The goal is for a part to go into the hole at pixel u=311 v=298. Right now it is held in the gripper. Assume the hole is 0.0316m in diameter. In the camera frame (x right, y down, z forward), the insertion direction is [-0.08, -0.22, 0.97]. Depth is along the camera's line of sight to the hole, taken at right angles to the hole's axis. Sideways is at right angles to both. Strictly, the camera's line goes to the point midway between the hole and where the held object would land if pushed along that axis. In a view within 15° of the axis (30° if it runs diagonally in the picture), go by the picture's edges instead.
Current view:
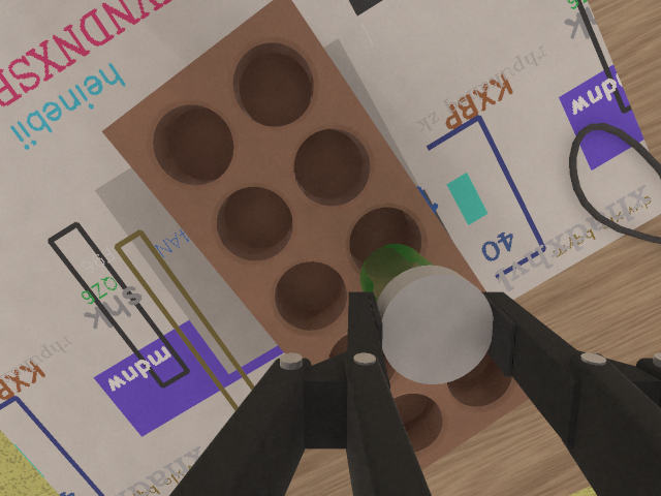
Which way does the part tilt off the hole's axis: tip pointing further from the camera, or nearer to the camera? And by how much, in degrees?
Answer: 1° further

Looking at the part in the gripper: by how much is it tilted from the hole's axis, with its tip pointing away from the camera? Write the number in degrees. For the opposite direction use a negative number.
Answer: 1

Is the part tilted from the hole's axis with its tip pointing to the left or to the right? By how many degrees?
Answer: 1° left

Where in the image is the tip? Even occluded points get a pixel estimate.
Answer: (393, 276)

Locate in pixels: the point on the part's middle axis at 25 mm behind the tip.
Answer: (408, 295)

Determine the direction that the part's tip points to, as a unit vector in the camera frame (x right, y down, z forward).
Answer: [-0.09, -0.19, 0.98]

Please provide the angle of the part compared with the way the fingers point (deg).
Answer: 5

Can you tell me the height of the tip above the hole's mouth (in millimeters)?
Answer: 12.4

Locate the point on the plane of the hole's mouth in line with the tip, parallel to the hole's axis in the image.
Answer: (387, 268)

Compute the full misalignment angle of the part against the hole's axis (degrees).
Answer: 1
